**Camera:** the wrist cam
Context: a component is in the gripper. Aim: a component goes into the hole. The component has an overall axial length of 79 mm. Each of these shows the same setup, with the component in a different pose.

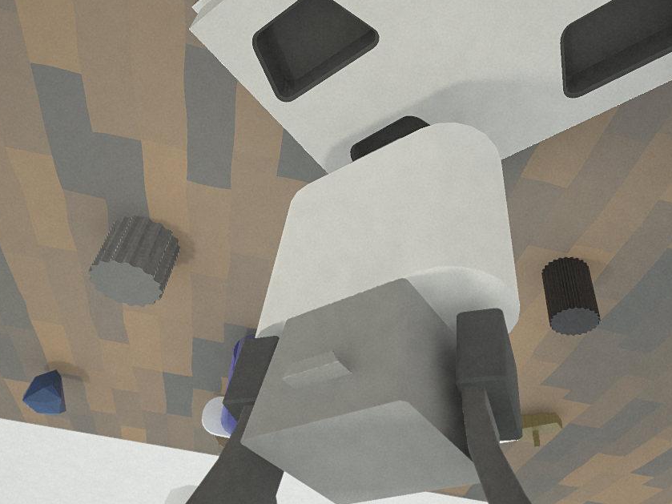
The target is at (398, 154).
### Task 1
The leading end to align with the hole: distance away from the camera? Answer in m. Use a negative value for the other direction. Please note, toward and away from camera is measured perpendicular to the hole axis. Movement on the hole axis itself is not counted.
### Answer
0.0022
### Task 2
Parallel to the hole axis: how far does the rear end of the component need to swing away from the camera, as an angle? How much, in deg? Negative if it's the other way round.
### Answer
2.0
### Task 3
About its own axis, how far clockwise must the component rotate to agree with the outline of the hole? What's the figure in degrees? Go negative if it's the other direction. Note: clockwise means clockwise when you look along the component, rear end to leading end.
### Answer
-2.9
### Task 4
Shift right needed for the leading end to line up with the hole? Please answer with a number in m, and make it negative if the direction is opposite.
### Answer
0.0015

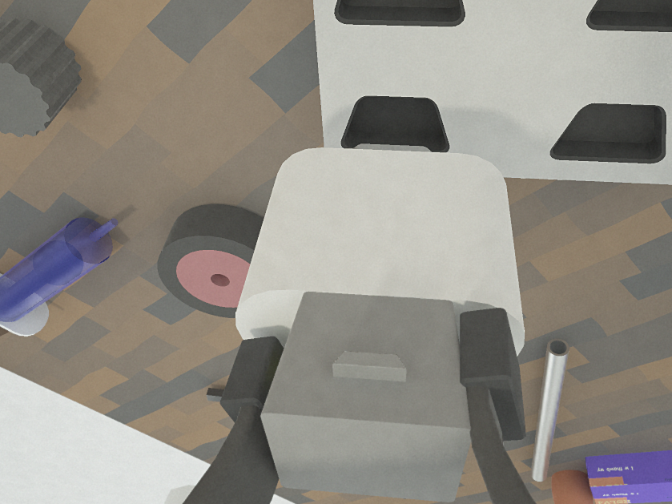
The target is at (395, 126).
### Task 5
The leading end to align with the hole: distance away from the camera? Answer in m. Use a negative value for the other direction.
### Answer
0.0000
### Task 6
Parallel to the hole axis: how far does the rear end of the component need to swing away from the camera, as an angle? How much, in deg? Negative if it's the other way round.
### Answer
-0.1
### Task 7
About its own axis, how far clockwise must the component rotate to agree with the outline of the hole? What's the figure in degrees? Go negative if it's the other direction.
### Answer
0.0
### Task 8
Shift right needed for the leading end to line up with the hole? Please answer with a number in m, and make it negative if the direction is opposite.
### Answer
0.0000

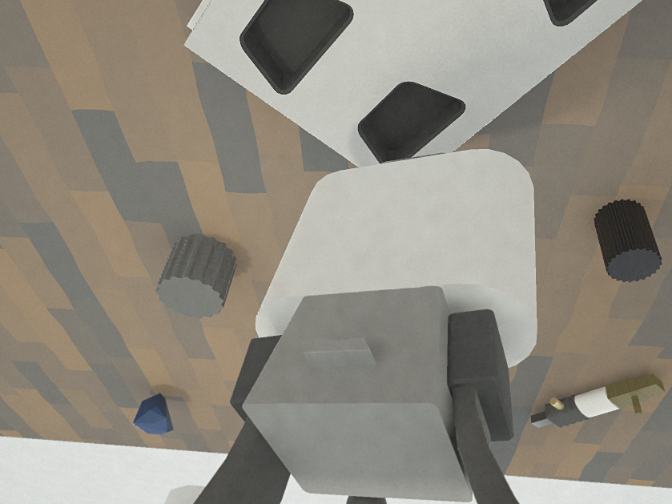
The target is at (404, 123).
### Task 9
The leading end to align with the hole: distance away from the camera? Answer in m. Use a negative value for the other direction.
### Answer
-0.0055
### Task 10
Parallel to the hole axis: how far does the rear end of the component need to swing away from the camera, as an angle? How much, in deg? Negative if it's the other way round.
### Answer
5.3
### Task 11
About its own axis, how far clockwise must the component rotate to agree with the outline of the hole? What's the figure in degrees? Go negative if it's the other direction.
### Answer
-31.9
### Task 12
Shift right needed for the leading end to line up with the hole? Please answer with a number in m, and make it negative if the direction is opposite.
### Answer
-0.0052

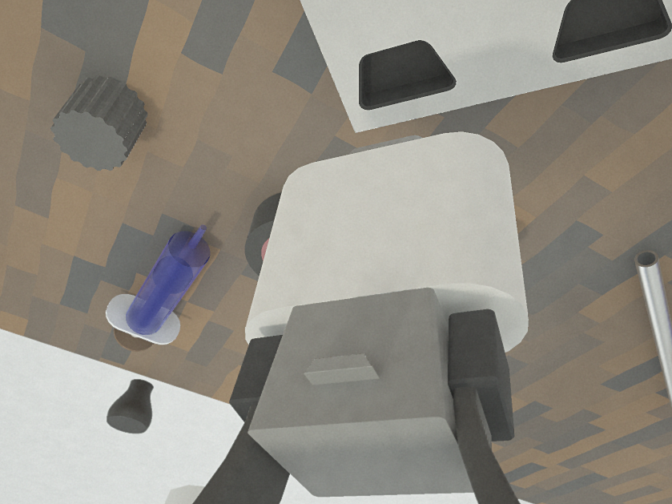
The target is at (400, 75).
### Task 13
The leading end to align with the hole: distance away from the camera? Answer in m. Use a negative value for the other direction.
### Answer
0.0000
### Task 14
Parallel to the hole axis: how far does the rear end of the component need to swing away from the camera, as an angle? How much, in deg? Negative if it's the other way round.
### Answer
0.0
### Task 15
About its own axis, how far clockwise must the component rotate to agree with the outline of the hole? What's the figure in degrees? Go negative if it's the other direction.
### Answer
0.0
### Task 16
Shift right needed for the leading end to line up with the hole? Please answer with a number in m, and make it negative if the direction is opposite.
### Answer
0.0000

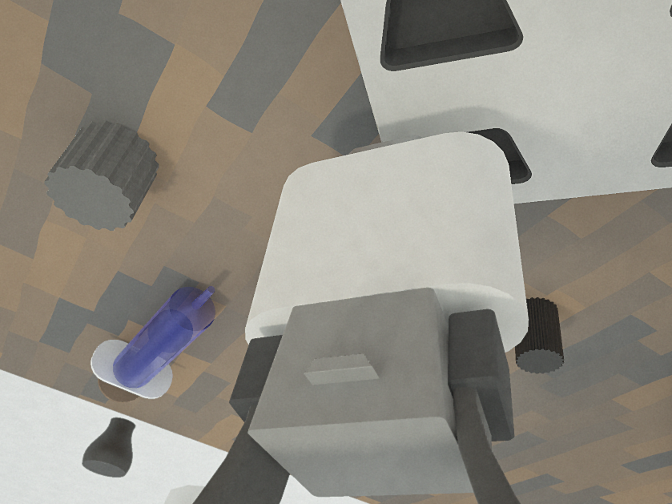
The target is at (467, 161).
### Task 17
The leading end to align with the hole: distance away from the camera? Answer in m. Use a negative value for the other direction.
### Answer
0.0014
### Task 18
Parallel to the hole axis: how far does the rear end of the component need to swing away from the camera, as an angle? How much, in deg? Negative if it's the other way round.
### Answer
0.3
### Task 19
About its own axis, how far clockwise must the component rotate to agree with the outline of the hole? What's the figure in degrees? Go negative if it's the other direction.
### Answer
4.1
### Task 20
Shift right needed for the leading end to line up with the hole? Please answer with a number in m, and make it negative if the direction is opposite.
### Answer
0.0193

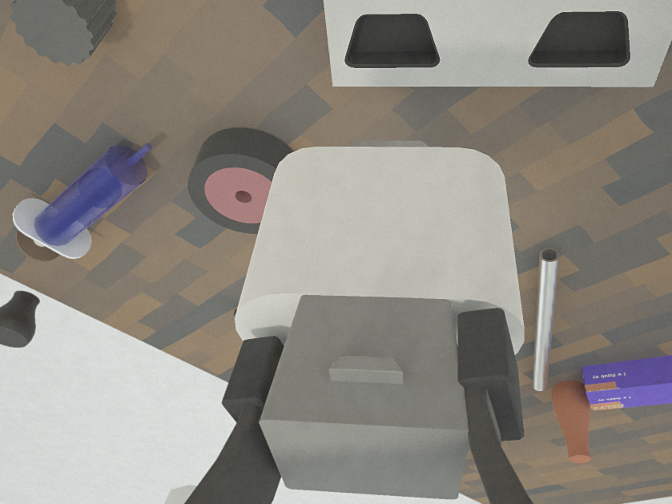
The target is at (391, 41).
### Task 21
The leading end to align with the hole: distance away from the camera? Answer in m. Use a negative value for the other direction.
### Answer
0.0003
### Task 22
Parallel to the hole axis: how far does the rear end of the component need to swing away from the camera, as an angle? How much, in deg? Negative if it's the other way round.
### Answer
2.1
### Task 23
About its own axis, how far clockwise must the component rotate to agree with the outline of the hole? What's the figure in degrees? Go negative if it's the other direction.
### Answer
0.0
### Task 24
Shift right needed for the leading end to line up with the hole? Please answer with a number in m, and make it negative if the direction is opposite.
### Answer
-0.0026

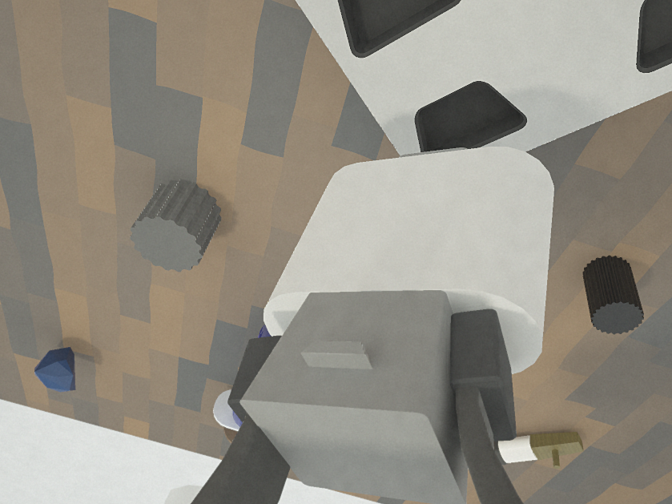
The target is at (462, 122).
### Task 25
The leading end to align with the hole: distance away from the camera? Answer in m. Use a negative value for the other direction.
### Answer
-0.0039
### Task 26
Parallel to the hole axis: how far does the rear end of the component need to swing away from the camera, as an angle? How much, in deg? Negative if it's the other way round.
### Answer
-2.0
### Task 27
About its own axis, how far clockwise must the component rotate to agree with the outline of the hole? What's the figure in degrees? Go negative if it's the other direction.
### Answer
-14.8
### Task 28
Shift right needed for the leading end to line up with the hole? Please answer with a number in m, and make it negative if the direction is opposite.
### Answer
0.0052
